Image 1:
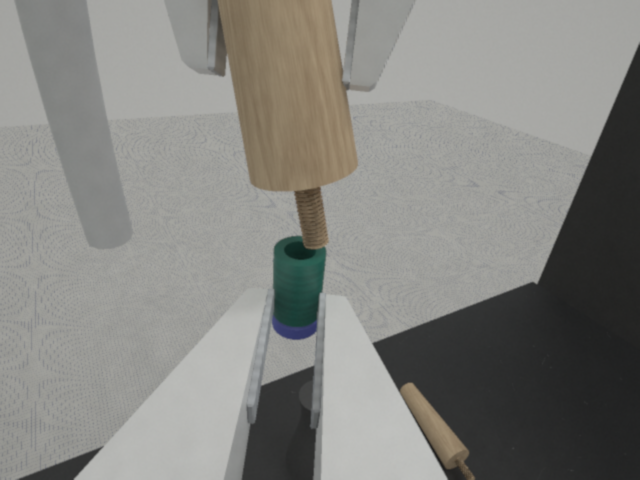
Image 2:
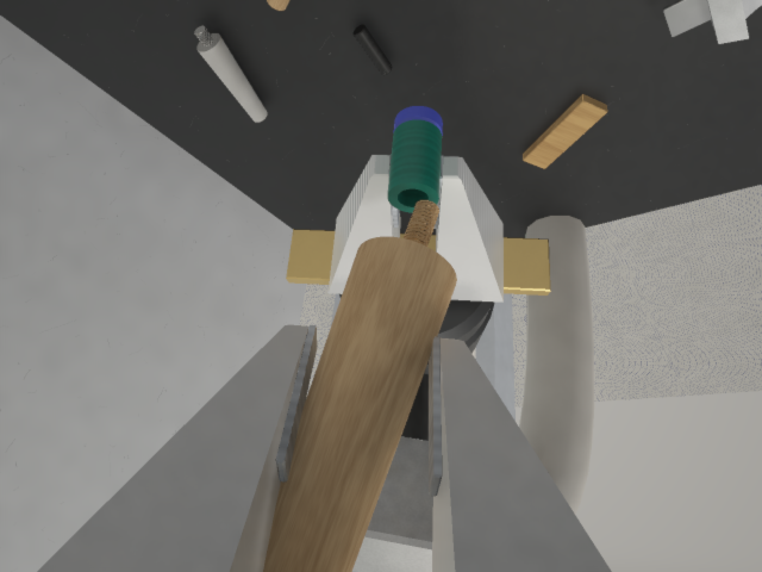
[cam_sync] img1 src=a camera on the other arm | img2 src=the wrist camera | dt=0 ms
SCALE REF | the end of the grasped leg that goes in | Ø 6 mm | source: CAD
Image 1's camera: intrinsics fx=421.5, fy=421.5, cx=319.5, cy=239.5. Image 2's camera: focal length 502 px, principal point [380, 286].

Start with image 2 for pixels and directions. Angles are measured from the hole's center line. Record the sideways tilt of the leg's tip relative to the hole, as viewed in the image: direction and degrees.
Right, 13°

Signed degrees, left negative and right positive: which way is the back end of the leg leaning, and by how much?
-13°

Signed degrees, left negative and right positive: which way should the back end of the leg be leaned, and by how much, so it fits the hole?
+13°

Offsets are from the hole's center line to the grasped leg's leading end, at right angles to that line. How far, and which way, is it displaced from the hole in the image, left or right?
3.6 mm right

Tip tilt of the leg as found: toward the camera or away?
As found, the tip is tilted 4° away from the camera.
